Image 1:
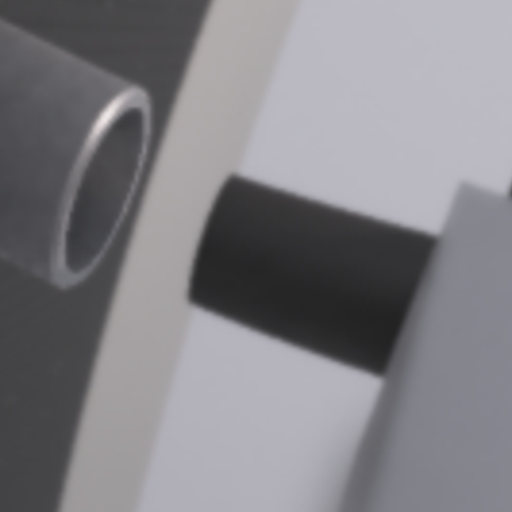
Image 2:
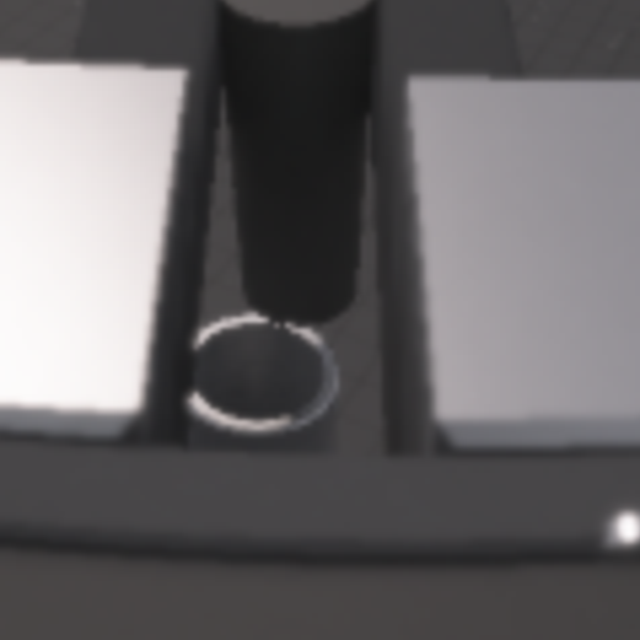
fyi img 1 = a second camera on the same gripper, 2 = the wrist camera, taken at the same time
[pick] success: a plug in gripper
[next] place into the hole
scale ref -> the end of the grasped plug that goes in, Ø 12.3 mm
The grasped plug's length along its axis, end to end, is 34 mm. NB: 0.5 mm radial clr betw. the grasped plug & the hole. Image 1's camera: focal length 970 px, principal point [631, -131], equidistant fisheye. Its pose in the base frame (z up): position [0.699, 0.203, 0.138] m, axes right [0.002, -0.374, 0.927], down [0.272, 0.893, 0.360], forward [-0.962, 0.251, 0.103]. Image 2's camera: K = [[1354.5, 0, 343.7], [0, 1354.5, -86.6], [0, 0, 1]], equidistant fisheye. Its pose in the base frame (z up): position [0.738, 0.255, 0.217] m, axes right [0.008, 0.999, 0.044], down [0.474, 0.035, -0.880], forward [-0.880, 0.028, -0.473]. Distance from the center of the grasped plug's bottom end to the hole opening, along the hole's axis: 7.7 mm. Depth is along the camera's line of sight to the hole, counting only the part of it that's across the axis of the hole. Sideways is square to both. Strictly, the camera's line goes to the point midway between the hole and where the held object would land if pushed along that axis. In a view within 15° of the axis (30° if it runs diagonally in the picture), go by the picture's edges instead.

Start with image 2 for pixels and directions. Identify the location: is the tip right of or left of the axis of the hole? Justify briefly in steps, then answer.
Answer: Tip at [299, 287], hole at [257, 370]
Gap along the axis ≈ 7.7 mm
Pushed straight in, it lands at [298, 342]
Its miss has a component of 40.4 px right
Scale that way ≈ 10.18 px/mm
Offset = 40.4 / 10.18 = 4.0 mm
=> right
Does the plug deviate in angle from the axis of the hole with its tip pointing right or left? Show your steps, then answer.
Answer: Tip at [299, 287]
30 mm back along its center line: [297, 21]
If it were straight, that would be at [309, 27]
The difference has a component of 11.8 px left
At about 12.0 px/mm, that's 11.8 / 12.0 = 1.0 mm
Its back end leans asin(1.0 / 30) = 2° that way, so its tip points right
=> right
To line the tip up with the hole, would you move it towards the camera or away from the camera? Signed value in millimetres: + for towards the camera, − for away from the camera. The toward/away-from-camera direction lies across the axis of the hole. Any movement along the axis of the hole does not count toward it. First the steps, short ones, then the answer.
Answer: Image 2: tip at [299, 287], hole at [257, 370]
Image 1: tip at [212, 239], hole at [106, 190]
Let g be the gap along the axis, d the offset away from image 2's camera, and s the offset to the right in image 2
s ≈ 4.0 mm
In image 2 it looks 8.0 mm out along the axis: 0.67 g + 0.74 d - 0.02 s = 8.0
In image 1 it looks 8.9 mm out along the axis: 0.96 g + 0.19 d + 0.19 s = 8.9
Solving: g = 7.7 mm, d = 3.9 mm
=> 3.9
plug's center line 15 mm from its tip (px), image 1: [397, 303]
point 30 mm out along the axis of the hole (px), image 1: [495, 344]
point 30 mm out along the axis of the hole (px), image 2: [259, 128]
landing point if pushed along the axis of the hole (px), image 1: [123, 199]
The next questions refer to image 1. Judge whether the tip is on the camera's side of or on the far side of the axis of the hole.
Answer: far side
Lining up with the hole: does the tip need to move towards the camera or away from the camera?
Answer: towards
